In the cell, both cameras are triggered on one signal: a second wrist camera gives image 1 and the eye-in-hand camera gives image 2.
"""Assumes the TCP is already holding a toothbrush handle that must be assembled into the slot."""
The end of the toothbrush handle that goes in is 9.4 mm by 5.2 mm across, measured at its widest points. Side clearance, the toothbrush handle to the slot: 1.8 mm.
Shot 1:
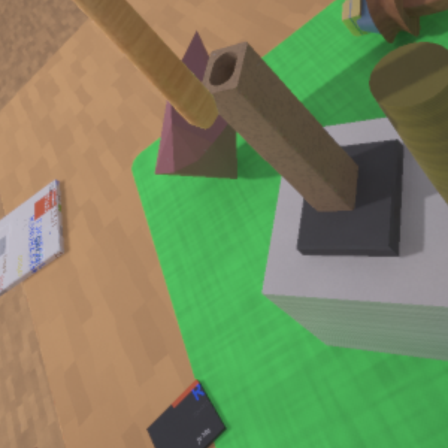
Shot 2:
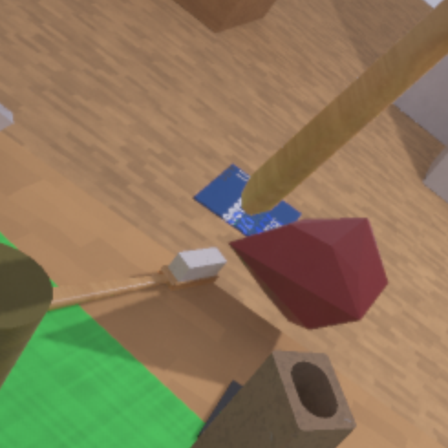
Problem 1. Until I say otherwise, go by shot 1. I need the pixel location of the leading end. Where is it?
(210, 119)
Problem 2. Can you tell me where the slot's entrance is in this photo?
(223, 68)
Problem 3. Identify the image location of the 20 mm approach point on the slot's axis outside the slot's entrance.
(183, 26)
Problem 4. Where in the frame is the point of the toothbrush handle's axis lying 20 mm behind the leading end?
(158, 63)
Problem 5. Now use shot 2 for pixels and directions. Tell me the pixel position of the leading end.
(247, 204)
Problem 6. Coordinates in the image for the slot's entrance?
(314, 389)
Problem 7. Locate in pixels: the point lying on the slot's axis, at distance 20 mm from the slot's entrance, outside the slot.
(377, 319)
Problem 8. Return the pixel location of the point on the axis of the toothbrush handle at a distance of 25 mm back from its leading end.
(335, 125)
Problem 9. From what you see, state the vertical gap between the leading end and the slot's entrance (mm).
15.1 mm
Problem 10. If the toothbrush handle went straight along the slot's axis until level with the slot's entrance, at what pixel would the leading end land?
(206, 256)
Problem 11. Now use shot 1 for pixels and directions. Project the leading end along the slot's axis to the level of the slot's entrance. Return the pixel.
(245, 153)
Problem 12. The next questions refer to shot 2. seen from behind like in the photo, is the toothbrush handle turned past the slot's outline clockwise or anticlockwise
clockwise
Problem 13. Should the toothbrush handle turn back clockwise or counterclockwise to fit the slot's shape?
counterclockwise
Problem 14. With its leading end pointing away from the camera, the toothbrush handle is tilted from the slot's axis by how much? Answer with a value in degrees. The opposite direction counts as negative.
2
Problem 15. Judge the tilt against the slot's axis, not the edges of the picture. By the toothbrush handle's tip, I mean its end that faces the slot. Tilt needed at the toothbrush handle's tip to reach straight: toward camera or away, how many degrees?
Toward, 2°
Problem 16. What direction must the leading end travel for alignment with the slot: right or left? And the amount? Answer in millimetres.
Right, 32.4 mm
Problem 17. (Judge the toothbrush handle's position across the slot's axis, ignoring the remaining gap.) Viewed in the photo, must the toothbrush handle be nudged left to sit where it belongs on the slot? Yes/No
No
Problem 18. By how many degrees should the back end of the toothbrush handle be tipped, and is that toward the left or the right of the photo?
9°, toward the left.
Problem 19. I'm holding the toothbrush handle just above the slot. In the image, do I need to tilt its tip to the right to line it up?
Yes
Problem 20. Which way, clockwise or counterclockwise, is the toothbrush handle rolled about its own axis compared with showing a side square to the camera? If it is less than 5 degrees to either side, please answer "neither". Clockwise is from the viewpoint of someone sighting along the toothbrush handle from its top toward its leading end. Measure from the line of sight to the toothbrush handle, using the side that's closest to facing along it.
Counterclockwise
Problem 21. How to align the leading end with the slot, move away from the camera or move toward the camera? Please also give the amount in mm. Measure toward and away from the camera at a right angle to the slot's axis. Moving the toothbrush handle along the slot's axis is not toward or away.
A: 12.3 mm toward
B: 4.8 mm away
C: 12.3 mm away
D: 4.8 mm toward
A
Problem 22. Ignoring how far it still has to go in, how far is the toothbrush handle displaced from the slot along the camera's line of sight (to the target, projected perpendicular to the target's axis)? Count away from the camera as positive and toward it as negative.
+12.3 mm
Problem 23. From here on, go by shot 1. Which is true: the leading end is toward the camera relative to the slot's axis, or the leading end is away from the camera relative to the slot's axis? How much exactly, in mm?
Toward, 32.6 mm
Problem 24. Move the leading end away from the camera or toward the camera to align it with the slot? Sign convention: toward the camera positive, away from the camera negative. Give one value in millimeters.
-32.6
